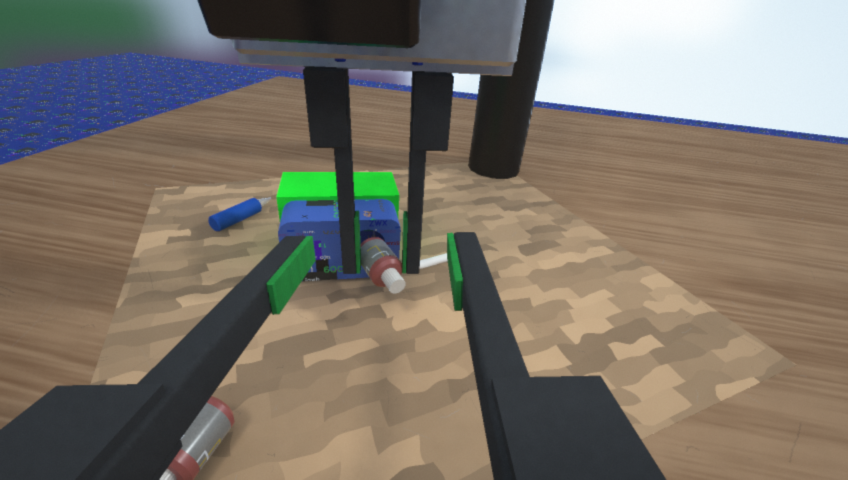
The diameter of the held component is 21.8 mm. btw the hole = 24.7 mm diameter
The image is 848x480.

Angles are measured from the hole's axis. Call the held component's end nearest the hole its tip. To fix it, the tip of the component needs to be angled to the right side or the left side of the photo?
It needs to be angled to the right side.

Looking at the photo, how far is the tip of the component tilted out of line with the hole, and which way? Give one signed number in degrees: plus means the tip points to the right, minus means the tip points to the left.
-18°

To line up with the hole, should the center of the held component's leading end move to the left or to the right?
left

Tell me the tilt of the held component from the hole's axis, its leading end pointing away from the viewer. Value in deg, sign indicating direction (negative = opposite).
-4

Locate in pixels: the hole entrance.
[367, 244]

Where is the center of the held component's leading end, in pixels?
[370, 249]

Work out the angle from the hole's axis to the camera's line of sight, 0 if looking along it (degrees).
33 degrees

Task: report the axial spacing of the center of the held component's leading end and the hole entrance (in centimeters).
0.50 cm

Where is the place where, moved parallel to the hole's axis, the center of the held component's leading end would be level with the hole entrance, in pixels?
[369, 245]

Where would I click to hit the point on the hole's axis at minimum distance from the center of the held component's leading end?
[368, 249]

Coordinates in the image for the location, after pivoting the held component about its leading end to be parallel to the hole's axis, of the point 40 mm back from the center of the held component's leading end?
[375, 286]
